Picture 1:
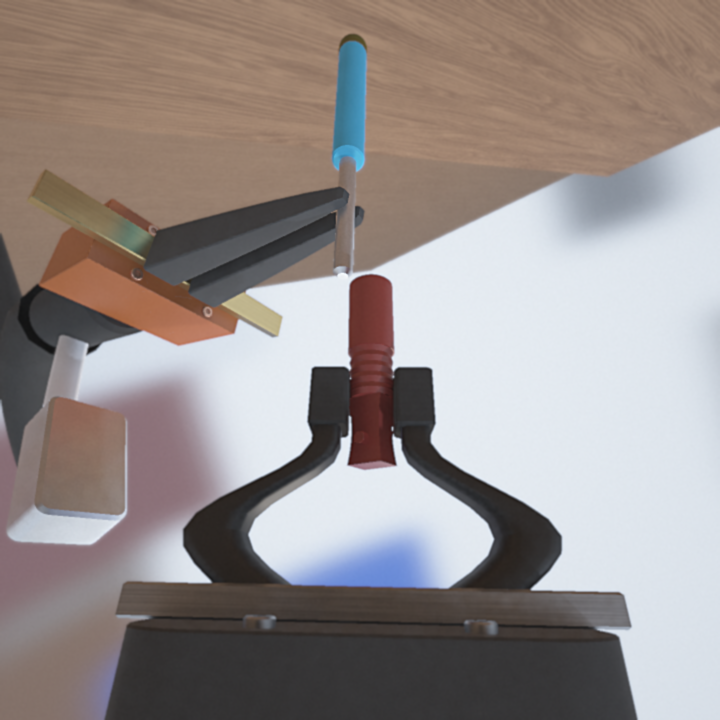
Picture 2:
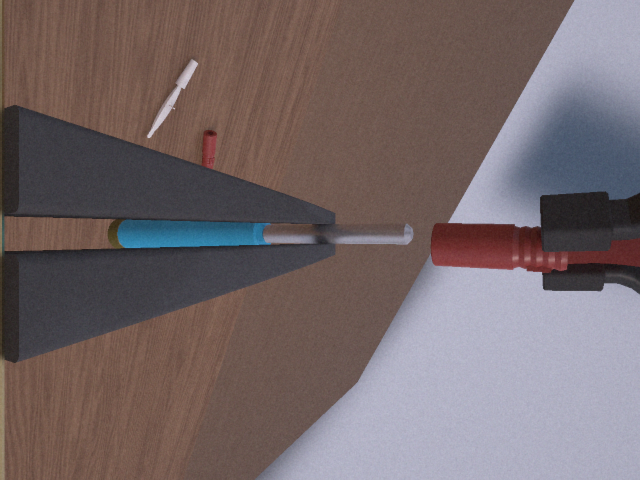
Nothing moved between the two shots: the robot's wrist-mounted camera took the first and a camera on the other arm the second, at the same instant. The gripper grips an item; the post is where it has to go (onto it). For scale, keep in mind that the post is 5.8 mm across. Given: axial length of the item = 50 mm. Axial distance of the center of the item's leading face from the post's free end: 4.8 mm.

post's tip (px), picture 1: [342, 276]
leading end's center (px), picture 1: [370, 286]
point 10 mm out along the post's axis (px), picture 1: [341, 305]
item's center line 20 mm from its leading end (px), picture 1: [371, 350]
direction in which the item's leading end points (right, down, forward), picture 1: [0.00, -0.91, 0.41]
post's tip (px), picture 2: [411, 233]
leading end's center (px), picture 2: [435, 244]
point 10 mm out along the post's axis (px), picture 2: [448, 233]
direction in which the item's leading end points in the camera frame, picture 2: [-0.90, -0.03, 0.43]
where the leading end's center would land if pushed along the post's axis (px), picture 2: [418, 244]
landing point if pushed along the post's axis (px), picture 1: [370, 272]

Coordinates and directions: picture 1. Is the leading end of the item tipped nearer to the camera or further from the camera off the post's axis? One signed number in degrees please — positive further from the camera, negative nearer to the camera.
-1

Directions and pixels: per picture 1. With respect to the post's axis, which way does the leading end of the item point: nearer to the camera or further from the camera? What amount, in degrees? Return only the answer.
1 deg nearer

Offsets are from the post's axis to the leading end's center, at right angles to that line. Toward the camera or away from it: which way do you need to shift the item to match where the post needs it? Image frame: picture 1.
Away

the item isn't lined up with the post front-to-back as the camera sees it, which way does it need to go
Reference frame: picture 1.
back, away from the camera
